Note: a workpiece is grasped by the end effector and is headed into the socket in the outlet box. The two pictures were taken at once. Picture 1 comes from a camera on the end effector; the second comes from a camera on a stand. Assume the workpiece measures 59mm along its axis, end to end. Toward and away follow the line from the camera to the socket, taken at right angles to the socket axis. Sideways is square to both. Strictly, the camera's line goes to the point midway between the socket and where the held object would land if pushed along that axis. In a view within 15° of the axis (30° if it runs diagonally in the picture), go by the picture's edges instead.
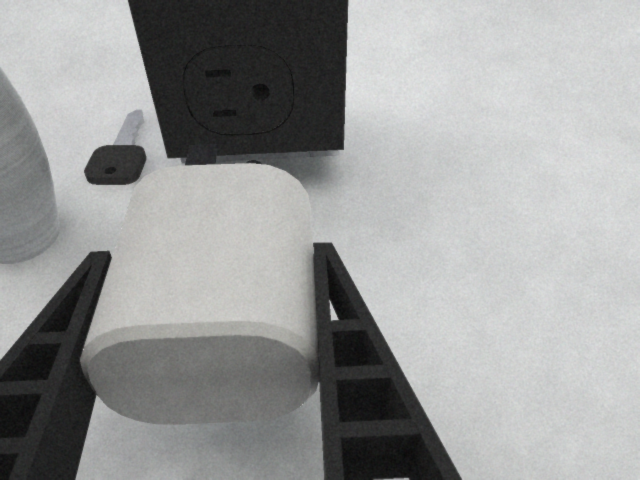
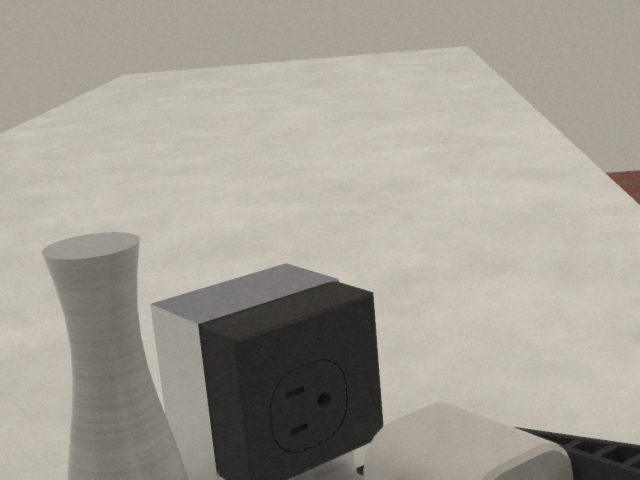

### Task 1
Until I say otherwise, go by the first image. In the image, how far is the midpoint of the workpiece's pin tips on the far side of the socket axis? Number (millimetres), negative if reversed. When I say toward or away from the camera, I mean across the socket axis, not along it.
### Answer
0.2

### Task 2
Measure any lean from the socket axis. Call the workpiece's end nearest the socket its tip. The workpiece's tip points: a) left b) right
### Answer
b

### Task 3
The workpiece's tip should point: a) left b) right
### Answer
a

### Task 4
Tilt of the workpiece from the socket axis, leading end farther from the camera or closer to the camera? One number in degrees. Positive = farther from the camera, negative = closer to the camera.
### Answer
1

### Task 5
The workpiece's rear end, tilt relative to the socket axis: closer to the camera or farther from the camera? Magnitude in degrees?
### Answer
1 deg closer
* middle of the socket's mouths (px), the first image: [239, 93]
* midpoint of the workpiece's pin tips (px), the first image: [229, 167]
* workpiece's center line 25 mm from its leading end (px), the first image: [220, 240]
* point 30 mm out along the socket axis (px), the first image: [235, 157]
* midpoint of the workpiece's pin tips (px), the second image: [375, 440]
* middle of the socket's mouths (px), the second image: [309, 406]
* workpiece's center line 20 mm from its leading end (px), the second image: [421, 461]
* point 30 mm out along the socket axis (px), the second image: [371, 434]
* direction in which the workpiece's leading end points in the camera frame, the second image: [-0.59, -0.14, 0.80]
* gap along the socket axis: 33.8 mm
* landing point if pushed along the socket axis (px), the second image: [306, 407]
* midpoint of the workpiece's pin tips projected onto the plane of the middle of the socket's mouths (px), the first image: [234, 93]

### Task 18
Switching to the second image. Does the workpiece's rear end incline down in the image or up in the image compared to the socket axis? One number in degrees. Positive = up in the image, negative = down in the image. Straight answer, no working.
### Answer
0
